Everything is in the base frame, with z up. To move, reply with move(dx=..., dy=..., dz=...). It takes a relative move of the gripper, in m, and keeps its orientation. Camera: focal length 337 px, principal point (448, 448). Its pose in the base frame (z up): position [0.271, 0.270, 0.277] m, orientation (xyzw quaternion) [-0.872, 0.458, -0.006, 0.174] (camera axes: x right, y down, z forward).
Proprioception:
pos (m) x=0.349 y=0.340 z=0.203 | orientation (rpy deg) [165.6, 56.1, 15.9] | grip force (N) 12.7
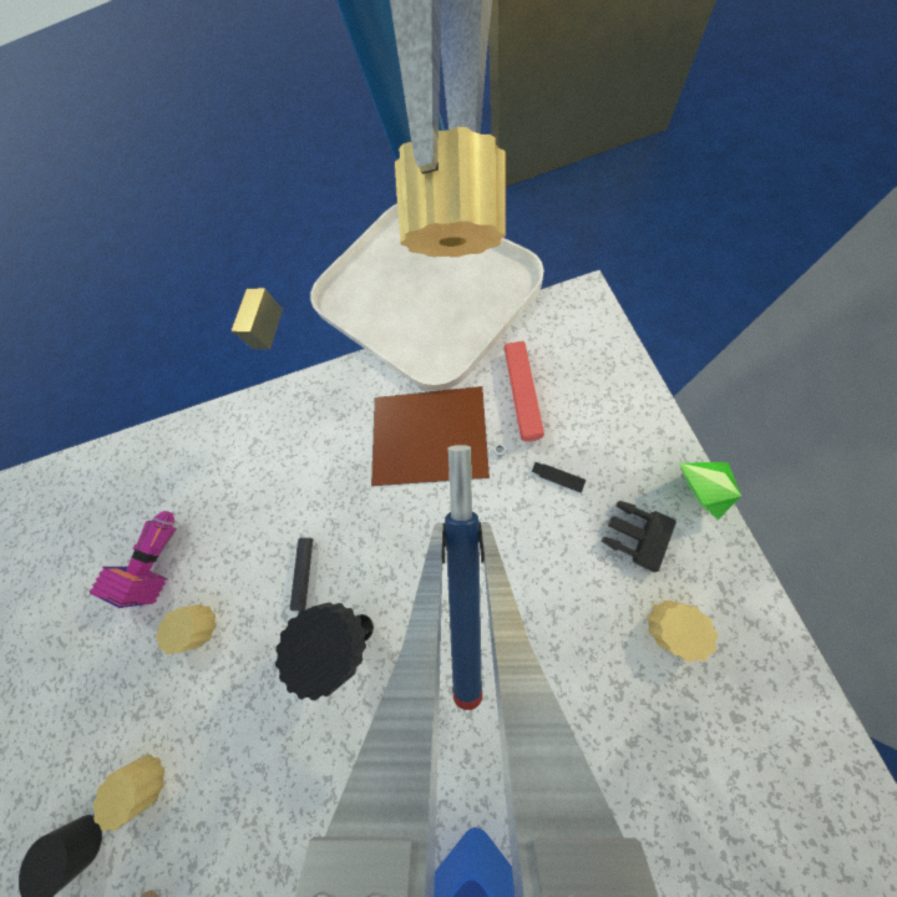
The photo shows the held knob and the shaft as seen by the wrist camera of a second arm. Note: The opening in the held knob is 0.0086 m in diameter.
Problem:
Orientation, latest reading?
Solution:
[165.6, 56.1, 15.9]

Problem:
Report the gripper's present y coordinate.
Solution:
0.340

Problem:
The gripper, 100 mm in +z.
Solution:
move(dx=0.000, dy=0.000, dz=0.100)
